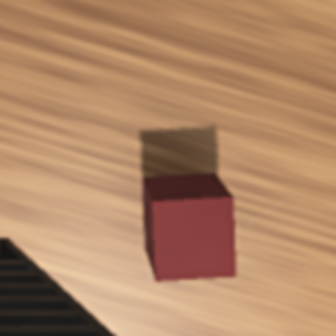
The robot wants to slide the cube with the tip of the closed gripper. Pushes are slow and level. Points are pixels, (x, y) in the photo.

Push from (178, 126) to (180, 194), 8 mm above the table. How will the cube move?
It slides along with almost no turn.
